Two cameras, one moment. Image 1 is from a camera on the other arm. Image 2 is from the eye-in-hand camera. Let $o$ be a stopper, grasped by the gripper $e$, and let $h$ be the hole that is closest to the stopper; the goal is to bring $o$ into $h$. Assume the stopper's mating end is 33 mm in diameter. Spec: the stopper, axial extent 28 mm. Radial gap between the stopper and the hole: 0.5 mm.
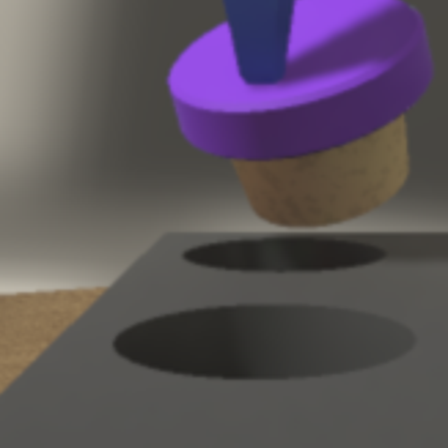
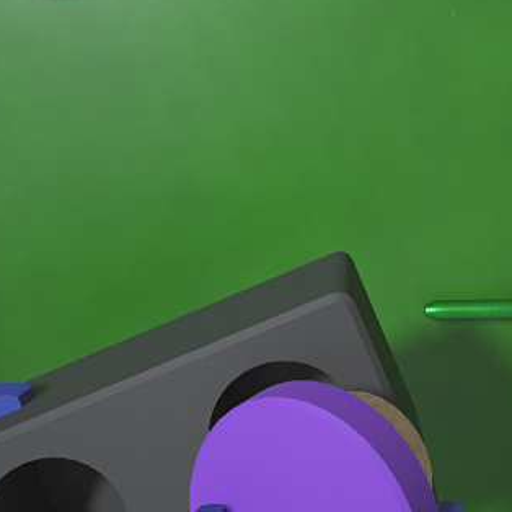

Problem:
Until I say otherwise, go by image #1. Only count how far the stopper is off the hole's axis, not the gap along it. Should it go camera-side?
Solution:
Yes.
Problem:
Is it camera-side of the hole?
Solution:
No.
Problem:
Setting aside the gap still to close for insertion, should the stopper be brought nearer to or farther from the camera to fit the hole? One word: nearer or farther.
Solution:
nearer
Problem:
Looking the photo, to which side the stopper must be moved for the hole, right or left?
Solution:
Left
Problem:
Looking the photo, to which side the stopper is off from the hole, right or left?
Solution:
Right
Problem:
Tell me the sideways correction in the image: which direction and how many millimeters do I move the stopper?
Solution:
Left, 7.6 mm
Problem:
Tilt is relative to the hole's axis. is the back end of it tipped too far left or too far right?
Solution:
left
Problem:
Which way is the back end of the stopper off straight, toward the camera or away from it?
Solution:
Toward the camera, by 24.4°.
